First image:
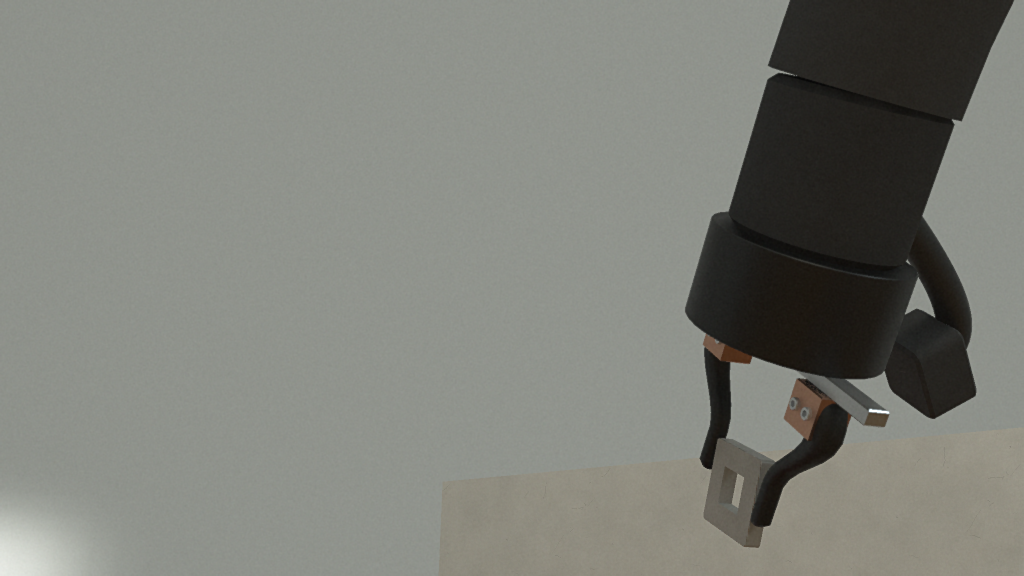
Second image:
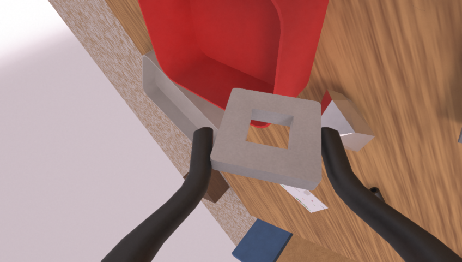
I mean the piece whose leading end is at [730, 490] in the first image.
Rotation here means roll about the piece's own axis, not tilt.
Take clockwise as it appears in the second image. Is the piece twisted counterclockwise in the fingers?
no

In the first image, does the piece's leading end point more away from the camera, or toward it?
toward
